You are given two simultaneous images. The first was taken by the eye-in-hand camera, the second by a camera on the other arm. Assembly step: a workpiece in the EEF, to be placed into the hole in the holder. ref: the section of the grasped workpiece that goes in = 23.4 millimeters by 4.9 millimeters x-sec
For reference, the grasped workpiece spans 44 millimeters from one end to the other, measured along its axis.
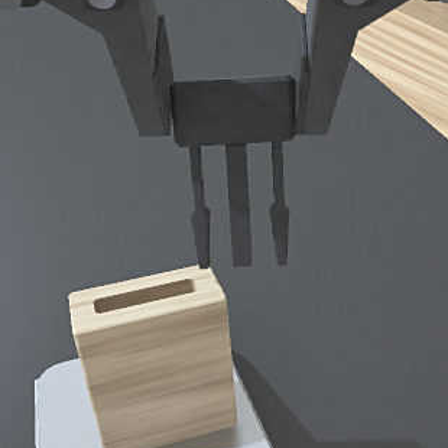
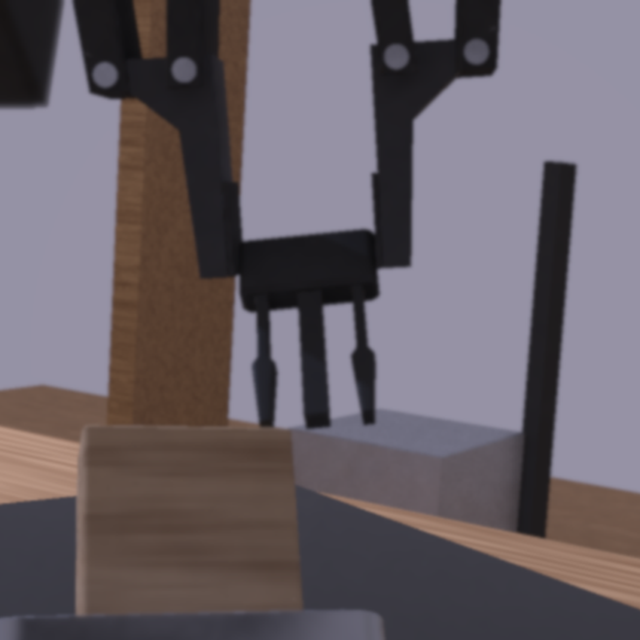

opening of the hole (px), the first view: (145, 295)
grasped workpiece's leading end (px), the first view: (242, 263)
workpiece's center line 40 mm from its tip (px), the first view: (232, 95)
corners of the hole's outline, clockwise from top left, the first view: (92, 299), (192, 277), (199, 291), (95, 314)
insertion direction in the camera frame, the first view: [0.07, 0.86, 0.50]
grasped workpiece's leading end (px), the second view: (317, 422)
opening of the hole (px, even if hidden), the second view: (183, 445)
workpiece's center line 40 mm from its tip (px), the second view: (308, 257)
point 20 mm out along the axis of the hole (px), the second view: (180, 344)
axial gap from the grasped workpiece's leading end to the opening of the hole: 4.0 mm
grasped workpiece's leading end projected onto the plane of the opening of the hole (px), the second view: (318, 443)
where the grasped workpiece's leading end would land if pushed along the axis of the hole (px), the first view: (243, 277)
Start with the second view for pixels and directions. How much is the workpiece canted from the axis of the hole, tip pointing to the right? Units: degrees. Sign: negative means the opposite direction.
-1
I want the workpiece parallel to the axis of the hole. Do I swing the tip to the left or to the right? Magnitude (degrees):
right, 1 degree
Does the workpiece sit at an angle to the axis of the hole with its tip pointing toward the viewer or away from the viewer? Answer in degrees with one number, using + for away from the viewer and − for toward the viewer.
-11
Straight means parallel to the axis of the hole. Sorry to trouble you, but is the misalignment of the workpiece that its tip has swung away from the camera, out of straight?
No
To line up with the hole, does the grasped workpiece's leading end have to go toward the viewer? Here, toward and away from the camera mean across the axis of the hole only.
yes
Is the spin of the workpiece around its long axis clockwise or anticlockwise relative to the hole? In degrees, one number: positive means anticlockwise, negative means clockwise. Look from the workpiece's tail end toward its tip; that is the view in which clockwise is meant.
-18
